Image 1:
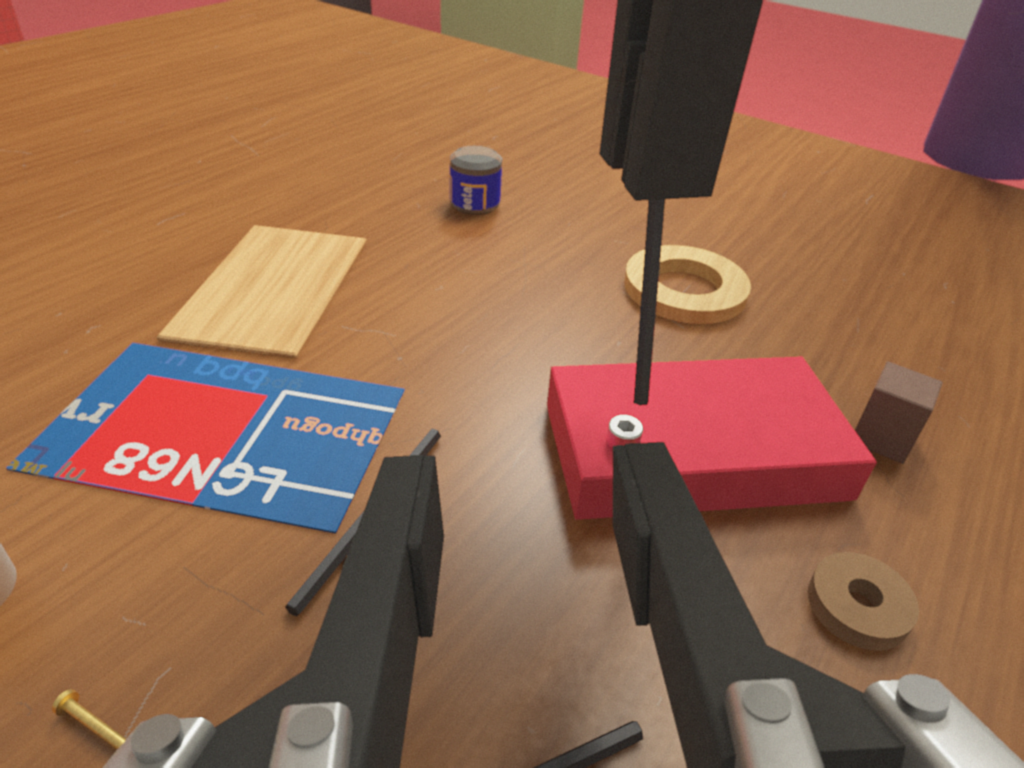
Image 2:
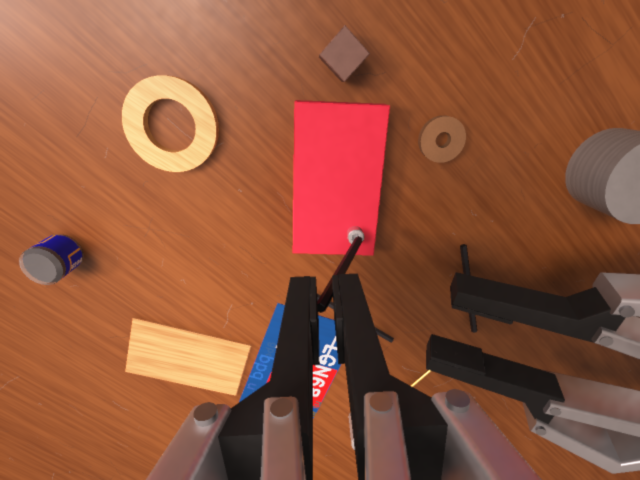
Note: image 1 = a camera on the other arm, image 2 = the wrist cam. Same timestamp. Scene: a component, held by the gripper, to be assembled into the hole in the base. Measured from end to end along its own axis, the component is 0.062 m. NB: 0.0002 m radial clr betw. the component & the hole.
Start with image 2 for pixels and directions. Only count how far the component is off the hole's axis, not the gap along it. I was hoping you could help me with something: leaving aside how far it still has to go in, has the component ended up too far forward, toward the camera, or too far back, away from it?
forward
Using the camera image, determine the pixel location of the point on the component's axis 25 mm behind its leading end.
[346, 261]
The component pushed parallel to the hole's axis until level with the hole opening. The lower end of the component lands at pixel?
[357, 233]
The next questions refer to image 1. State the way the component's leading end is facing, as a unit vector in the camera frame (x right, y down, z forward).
[-0.01, 0.93, 0.36]
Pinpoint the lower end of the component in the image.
[640, 403]
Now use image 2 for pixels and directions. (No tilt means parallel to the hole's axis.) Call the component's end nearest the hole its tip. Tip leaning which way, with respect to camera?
Away from the camera.
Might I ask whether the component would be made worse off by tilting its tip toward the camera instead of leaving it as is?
No
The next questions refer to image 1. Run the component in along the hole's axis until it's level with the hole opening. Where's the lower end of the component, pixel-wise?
[635, 426]
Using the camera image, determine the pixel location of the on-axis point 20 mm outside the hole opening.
[639, 360]
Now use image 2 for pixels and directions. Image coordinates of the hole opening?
[356, 237]
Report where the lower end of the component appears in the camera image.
[358, 239]
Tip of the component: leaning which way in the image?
Right
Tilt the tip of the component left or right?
Left
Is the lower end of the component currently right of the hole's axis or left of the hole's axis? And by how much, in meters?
0.0010 m right
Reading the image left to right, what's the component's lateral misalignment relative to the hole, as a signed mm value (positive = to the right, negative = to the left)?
+1.0 mm
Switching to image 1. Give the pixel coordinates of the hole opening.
[626, 425]
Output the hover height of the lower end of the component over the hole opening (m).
0.0074
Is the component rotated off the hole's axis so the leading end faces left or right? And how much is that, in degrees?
7 degrees right
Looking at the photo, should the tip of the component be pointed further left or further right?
It should be pointed further left.
